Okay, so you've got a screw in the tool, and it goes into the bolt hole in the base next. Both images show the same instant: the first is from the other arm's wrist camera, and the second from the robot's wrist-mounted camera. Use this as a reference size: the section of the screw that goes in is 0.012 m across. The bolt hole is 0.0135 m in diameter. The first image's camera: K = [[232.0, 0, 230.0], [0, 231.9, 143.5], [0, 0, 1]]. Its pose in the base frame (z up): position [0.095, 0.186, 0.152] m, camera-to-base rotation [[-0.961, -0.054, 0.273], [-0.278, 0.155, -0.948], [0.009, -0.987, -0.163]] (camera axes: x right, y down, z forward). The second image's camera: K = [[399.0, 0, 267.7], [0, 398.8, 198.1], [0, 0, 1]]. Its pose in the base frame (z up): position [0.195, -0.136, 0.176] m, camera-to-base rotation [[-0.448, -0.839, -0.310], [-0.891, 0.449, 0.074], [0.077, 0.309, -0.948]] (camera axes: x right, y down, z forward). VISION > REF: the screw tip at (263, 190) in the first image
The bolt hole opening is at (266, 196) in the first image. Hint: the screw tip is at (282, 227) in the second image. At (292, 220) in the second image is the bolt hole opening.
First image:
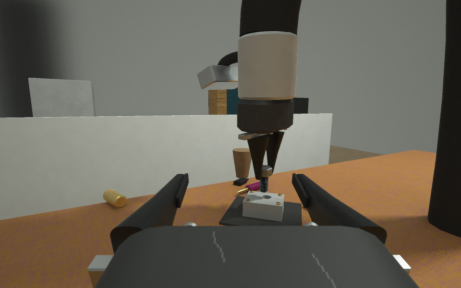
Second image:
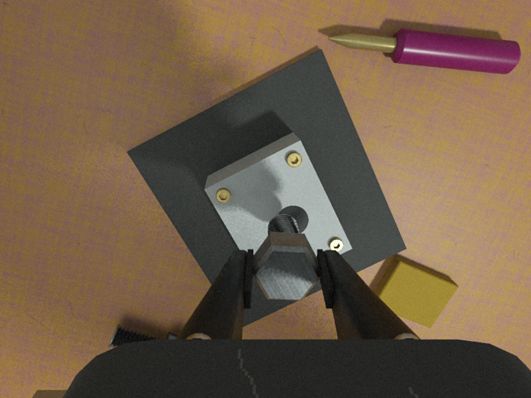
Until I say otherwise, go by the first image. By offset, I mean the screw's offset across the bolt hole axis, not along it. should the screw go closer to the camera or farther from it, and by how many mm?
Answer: farther from the camera, 3.5 mm

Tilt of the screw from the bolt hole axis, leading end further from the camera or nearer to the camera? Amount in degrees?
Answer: 5° further
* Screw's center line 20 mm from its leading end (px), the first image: (264, 177)
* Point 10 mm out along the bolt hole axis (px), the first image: (266, 190)
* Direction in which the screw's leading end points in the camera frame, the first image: [0.02, 0.97, 0.24]
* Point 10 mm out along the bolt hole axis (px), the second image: (295, 230)
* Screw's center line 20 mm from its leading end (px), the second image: (284, 252)
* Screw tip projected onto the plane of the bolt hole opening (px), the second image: (280, 218)
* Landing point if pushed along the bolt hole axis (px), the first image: (263, 197)

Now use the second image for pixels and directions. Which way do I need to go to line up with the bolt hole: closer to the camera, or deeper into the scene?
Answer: Deeper into the scene.

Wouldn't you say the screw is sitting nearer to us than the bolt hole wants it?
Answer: Yes

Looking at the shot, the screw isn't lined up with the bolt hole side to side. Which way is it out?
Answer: Left

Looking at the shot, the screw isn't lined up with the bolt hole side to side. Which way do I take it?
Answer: Right
